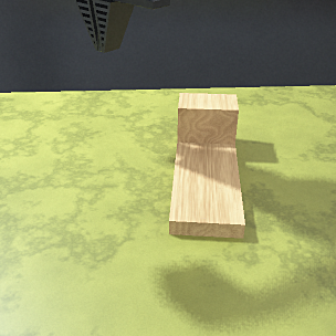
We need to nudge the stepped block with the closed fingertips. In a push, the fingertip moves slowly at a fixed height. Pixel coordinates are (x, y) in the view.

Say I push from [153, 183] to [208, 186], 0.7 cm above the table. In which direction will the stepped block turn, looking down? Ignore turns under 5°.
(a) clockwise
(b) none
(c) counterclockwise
c
